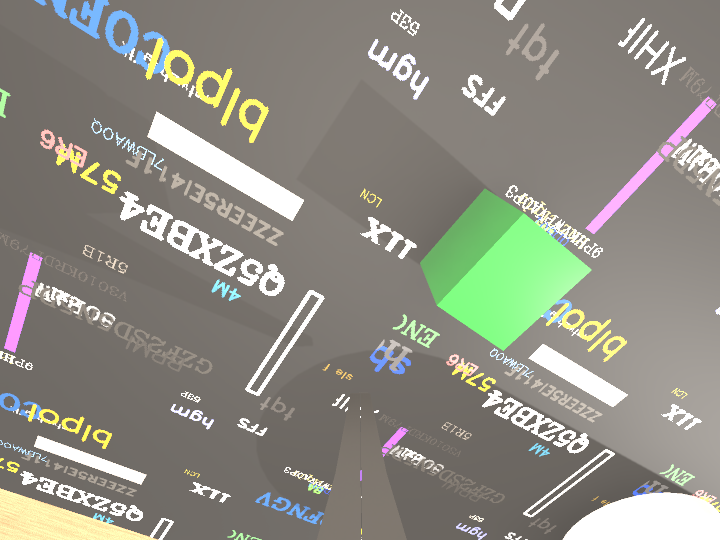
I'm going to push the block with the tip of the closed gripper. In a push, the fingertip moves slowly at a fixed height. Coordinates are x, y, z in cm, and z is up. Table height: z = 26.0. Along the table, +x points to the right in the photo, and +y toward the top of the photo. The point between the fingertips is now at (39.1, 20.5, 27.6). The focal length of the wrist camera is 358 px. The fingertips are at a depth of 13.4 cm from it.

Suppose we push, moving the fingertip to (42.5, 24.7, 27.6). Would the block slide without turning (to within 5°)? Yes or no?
Yes

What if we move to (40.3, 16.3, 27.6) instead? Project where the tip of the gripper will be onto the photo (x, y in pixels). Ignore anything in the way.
(387, 472)
